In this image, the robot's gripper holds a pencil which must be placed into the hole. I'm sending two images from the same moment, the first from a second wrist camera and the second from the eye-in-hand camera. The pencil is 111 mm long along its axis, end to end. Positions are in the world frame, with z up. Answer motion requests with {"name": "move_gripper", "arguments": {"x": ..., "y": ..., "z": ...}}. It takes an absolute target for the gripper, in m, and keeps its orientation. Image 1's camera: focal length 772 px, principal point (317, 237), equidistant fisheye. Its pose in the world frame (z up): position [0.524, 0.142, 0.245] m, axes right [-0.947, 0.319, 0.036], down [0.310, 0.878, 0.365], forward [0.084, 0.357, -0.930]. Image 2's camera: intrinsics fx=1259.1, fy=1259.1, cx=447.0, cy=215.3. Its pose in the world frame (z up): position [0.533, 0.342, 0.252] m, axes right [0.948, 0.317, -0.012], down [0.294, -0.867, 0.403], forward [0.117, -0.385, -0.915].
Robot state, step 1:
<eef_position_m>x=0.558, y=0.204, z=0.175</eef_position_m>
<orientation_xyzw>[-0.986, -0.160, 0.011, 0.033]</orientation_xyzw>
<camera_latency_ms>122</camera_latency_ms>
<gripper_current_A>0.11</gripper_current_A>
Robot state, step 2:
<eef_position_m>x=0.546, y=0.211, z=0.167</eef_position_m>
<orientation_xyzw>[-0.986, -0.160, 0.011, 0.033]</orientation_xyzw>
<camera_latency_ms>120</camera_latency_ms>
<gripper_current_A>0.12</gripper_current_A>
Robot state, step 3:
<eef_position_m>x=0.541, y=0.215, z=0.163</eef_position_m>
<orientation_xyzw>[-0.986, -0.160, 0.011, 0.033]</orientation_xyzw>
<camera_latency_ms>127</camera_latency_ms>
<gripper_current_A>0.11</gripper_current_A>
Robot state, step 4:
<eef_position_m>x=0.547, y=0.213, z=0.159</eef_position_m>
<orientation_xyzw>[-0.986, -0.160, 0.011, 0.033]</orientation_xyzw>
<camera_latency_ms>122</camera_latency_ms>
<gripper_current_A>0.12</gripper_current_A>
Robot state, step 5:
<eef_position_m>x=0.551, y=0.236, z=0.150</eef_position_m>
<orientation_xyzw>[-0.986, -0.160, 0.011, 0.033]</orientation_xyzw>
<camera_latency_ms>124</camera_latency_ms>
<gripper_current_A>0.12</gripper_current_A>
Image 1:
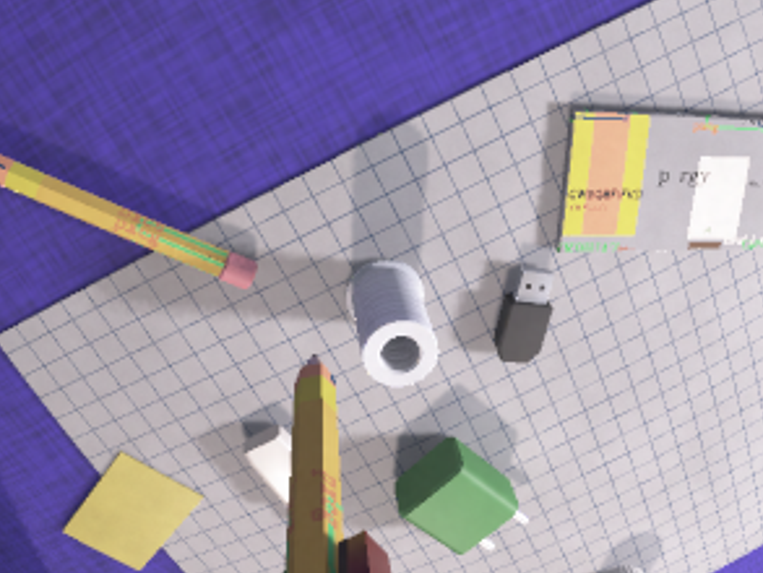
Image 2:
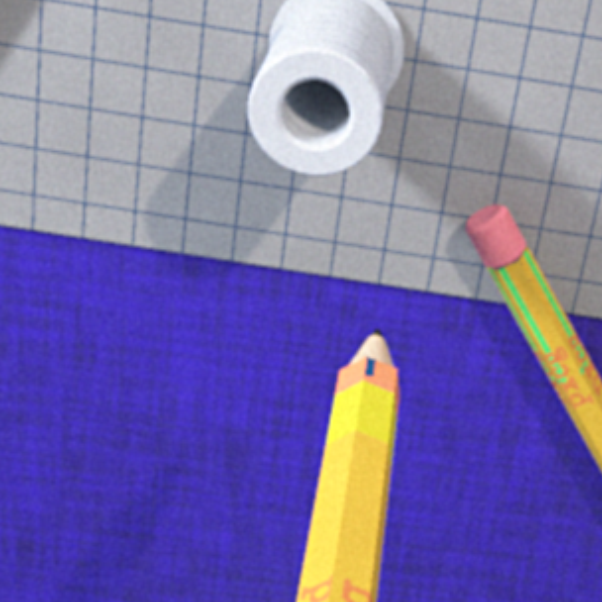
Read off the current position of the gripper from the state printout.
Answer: x=0.551, y=0.236, z=0.150
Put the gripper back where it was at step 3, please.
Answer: {"name": "move_gripper", "arguments": {"x": 0.541, "y": 0.215, "z": 0.163}}
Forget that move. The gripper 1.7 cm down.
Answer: {"name": "move_gripper", "arguments": {"x": 0.551, "y": 0.236, "z": 0.133}}
